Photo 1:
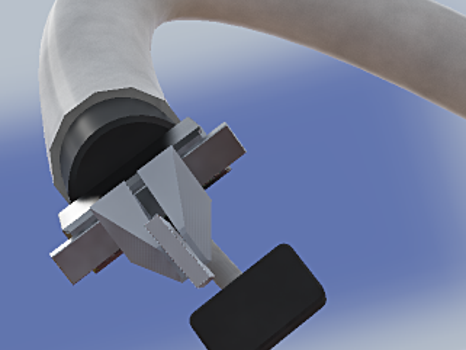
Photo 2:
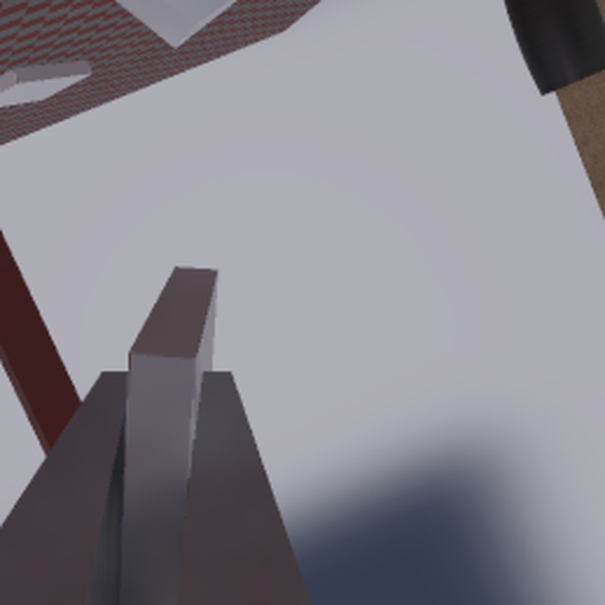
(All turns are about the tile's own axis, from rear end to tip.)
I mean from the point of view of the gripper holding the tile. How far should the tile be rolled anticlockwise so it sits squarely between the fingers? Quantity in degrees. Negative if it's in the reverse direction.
4
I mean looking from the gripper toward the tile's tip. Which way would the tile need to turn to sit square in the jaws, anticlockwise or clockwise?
anticlockwise
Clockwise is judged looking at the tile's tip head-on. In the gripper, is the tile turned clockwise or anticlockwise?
anticlockwise
